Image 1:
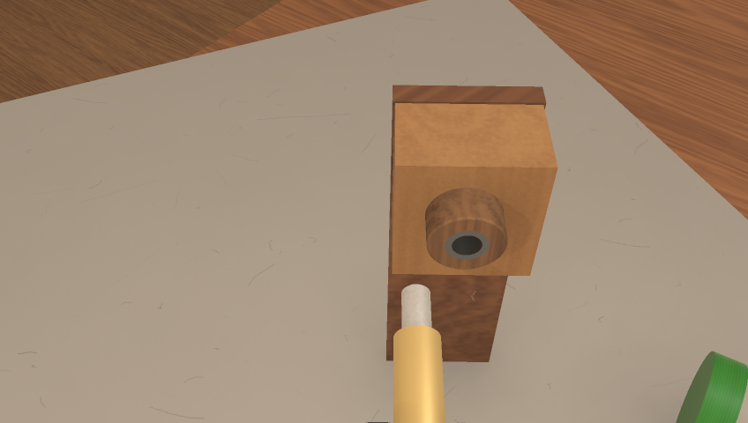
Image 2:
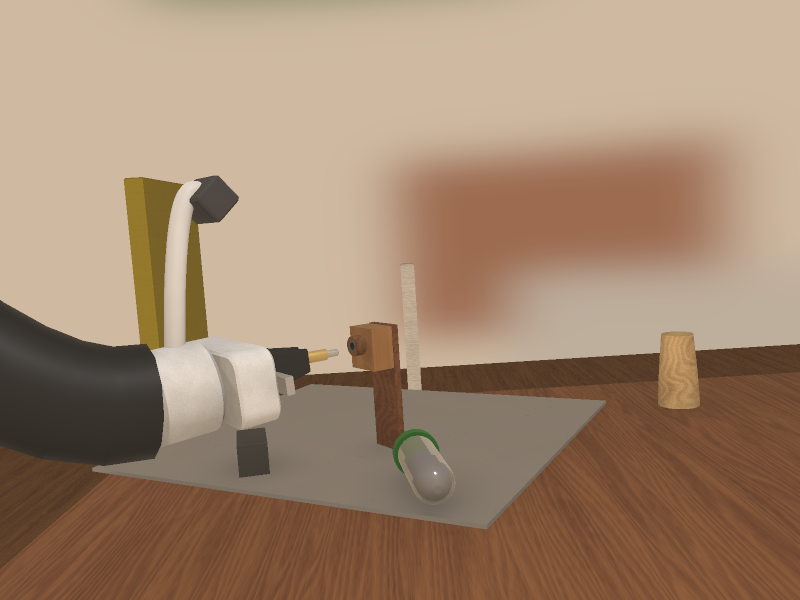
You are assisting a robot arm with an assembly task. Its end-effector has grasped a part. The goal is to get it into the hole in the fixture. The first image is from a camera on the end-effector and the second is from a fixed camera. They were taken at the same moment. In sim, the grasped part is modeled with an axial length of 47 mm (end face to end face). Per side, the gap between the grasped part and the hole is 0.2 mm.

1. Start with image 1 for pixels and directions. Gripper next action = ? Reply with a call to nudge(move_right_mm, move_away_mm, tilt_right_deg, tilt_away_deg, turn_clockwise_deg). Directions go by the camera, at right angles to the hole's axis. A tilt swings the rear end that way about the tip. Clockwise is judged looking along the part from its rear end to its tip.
nudge(10.3, -3.4, 0, 0, 0)
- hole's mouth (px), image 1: [467, 245]
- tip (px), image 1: [415, 289]
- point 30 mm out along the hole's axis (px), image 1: [479, 383]
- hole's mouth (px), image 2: [352, 346]
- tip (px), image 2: [337, 352]
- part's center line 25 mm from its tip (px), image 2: [309, 357]
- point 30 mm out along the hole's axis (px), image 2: [318, 352]
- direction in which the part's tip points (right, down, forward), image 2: [0.80, -0.11, 0.59]
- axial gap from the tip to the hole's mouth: 0.008 m
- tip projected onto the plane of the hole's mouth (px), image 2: [345, 350]
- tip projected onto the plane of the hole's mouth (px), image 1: [414, 259]
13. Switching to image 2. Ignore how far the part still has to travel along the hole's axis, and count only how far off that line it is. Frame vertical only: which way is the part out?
Toward the bottom
